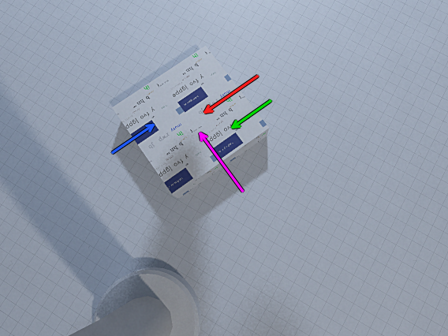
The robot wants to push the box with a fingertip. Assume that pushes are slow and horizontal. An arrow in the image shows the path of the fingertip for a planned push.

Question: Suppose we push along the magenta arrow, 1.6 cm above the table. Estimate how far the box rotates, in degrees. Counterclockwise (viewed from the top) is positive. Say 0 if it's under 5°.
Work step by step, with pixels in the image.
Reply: The push goes from (242, 191) to (200, 133).
In the image, it goes mostly up.
The center of mass is at (192, 122).
The push's line passes through the center of mass.
Pushing up, through the center of mass, slides it with almost no turn.
Answer: 0
